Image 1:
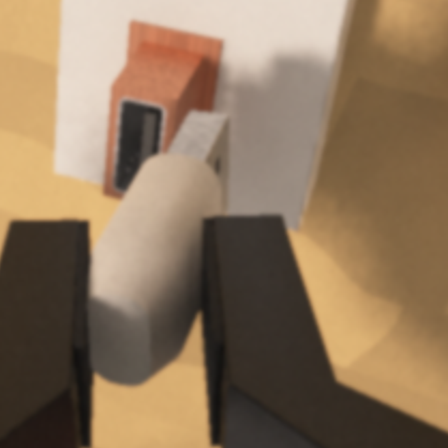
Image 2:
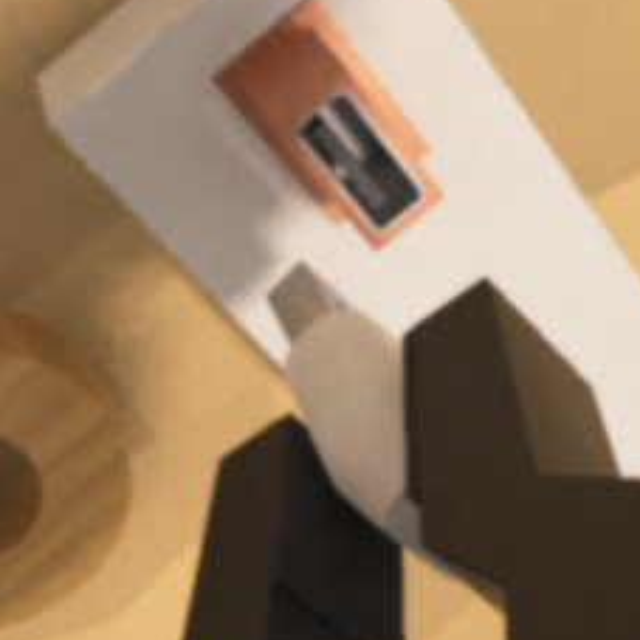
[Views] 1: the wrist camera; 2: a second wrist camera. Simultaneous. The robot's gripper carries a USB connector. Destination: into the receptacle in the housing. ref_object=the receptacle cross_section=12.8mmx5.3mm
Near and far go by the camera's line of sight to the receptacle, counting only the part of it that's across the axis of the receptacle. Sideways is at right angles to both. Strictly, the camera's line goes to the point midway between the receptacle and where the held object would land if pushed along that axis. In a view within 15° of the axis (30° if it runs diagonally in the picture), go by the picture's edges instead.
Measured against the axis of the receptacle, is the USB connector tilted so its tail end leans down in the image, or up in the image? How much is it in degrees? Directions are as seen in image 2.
0°
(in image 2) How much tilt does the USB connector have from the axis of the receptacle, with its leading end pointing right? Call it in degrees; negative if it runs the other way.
0
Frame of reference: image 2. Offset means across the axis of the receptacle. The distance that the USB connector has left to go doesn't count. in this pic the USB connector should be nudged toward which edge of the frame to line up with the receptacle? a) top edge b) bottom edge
a
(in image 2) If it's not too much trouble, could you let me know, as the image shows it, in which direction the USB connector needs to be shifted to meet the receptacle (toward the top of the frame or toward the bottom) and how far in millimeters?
Toward the top of the frame, 10.6 mm
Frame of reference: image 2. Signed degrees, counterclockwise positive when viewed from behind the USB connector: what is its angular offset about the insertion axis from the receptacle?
+8
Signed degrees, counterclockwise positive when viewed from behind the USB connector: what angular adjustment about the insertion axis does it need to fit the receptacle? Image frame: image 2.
-8
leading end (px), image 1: [209, 160]
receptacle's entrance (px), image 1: [138, 149]
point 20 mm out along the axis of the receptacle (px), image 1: [84, 237]
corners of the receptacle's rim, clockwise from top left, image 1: [121, 98], [163, 108], [153, 198], [114, 188]
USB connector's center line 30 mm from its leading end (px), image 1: [130, 318]
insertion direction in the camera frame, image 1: [0.29, -0.58, 0.77]
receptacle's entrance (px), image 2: [361, 163]
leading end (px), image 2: [329, 316]
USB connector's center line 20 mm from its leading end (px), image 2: [394, 431]
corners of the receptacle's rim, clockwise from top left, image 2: [295, 130], [343, 90], [424, 195], [379, 232]
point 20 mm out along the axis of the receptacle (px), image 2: [430, 254]
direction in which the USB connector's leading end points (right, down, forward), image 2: [-0.29, -0.51, 0.81]
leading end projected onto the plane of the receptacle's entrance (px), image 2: [309, 279]
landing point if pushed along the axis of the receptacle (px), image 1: [225, 128]
